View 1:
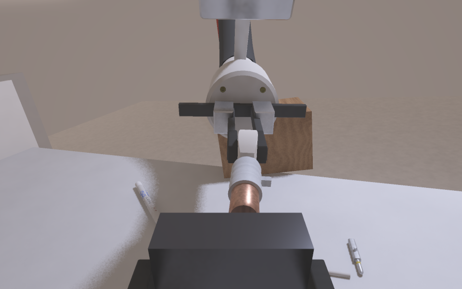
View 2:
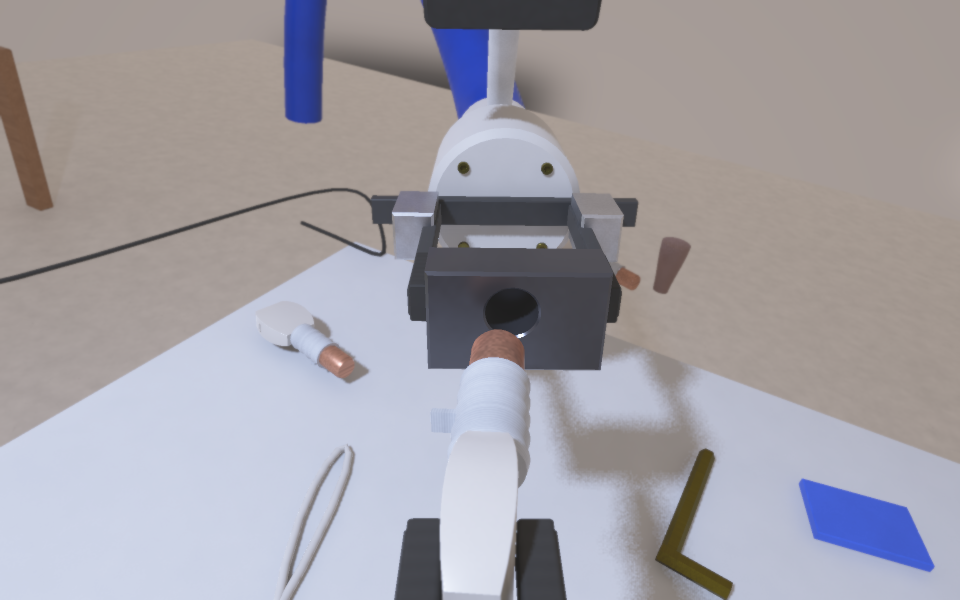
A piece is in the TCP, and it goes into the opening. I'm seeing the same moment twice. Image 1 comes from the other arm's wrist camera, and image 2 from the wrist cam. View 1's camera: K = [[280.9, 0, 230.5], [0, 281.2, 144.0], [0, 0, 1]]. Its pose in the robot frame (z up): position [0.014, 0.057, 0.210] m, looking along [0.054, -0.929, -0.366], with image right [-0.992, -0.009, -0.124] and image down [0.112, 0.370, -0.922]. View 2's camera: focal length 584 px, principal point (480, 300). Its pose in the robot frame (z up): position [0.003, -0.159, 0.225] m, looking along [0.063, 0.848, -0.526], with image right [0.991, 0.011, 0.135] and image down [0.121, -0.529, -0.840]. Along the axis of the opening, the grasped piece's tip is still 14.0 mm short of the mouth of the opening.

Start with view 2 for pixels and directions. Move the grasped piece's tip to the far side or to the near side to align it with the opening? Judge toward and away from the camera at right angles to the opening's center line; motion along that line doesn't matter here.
Near side

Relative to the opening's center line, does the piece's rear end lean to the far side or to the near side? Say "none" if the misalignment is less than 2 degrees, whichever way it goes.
none

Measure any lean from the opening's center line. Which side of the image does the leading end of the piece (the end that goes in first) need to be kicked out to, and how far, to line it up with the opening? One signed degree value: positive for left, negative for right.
4°

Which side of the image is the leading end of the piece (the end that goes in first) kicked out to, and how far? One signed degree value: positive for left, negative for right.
-4°

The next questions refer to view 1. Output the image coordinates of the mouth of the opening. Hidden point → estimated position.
(234, 236)

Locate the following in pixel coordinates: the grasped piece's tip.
(243, 216)

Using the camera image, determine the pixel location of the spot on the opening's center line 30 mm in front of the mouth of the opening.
(234, 189)

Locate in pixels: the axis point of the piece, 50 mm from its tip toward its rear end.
(246, 160)

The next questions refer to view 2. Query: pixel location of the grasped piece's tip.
(498, 348)

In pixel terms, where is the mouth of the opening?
(512, 313)

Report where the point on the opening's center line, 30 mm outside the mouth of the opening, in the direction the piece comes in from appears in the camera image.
(518, 378)

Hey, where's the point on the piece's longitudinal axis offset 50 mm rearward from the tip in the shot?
(484, 506)

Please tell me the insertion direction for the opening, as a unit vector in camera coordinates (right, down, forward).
[0.00, -0.46, 0.89]

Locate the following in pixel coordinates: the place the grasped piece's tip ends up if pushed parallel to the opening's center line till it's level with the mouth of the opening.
(497, 321)

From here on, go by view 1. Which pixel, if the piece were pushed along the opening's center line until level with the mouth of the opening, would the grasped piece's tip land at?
(245, 241)
